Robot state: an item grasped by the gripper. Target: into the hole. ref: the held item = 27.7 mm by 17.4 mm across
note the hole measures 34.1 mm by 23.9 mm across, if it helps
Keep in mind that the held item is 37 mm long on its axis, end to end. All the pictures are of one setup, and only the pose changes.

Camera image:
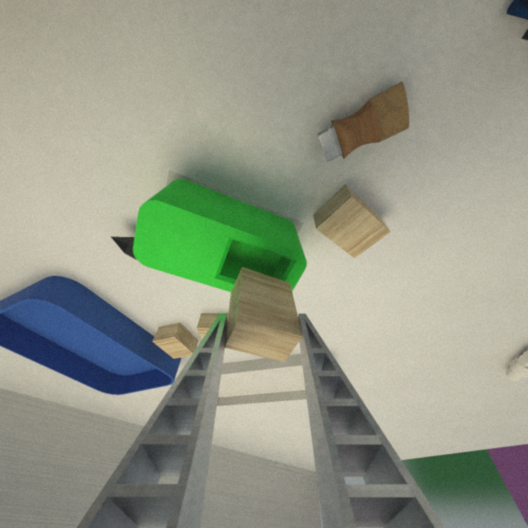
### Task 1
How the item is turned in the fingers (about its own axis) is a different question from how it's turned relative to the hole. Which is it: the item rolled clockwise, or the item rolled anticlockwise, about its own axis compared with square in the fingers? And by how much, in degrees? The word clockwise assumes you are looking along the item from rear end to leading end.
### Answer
23 degrees clockwise
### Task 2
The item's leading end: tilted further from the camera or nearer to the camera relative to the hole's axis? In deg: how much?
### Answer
1 degree further
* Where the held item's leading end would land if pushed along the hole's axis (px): (260, 280)
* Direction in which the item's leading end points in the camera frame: [-0.04, -0.52, 0.85]

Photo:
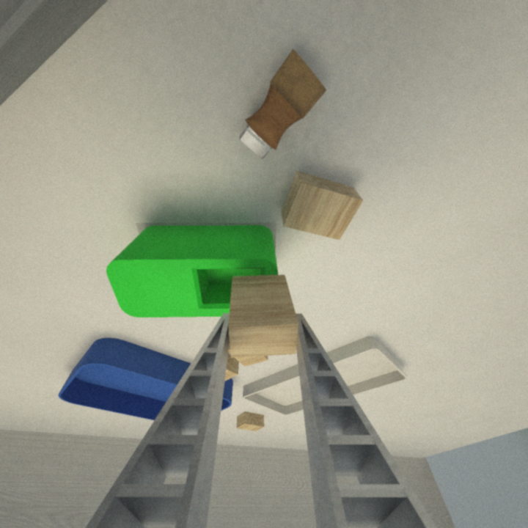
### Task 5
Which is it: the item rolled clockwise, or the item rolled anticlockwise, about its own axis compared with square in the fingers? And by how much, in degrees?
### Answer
0 degrees
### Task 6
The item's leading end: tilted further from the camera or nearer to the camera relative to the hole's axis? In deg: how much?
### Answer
2 degrees further
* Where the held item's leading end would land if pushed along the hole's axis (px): (258, 287)
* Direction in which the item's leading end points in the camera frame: [-0.07, -0.49, 0.87]

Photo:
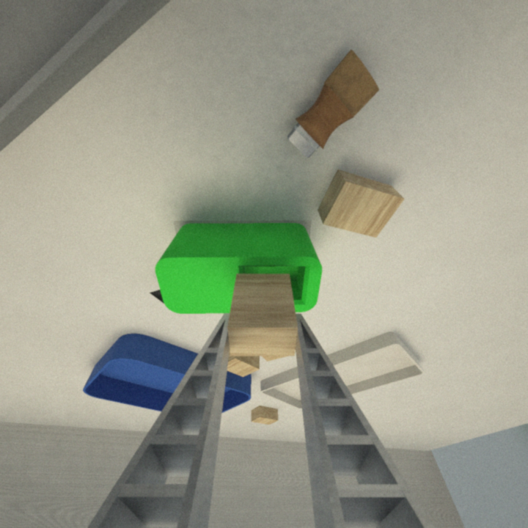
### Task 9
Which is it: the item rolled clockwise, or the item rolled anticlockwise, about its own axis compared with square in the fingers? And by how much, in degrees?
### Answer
0 degrees
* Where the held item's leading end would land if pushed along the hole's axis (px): (262, 283)
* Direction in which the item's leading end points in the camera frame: [0.00, -0.53, 0.85]

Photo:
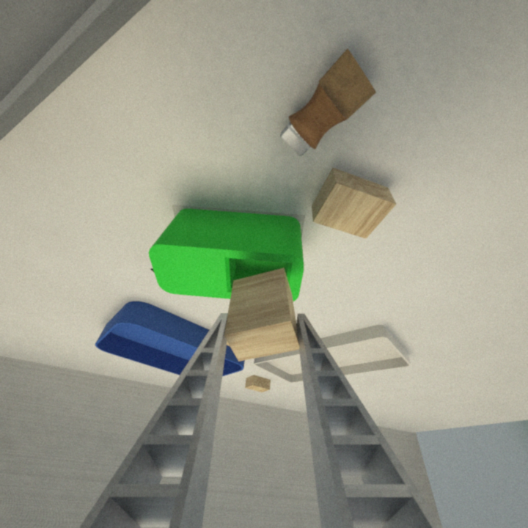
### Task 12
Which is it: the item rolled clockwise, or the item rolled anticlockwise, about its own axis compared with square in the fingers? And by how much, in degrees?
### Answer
17 degrees anticlockwise
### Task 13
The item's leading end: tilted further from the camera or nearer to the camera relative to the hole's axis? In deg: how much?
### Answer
7 degrees further
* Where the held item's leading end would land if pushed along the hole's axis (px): (264, 272)
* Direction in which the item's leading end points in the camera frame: [0.00, -0.53, 0.85]

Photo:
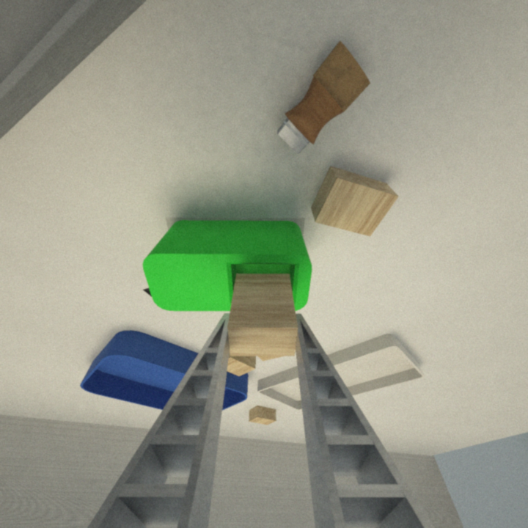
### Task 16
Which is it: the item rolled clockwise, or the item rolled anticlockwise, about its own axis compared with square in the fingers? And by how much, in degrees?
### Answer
0 degrees
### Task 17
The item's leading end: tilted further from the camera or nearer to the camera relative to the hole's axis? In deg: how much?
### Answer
0 degrees
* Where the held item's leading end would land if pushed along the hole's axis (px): (262, 284)
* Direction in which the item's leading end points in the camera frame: [0.00, -0.53, 0.85]

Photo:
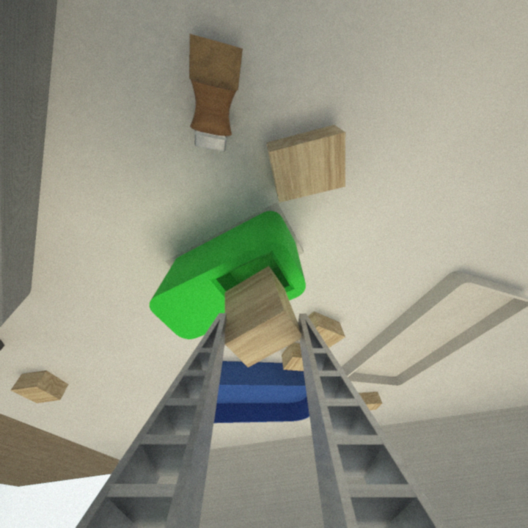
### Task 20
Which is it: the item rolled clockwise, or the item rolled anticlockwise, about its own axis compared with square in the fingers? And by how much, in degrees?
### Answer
31 degrees anticlockwise
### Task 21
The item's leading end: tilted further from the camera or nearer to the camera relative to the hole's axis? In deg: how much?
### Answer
5 degrees further
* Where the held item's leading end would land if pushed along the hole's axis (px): (255, 287)
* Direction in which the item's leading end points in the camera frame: [-0.14, -0.46, 0.88]

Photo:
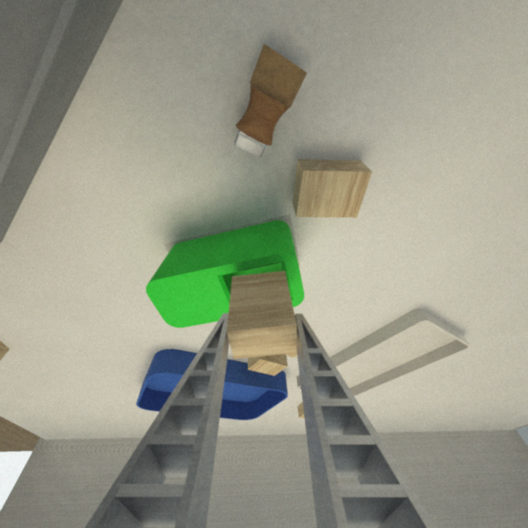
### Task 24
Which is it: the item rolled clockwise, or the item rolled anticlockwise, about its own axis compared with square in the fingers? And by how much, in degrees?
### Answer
6 degrees anticlockwise
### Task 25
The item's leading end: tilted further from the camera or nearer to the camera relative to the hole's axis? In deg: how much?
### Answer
0 degrees
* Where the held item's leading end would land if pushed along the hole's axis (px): (260, 280)
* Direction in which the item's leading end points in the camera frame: [-0.05, -0.54, 0.84]
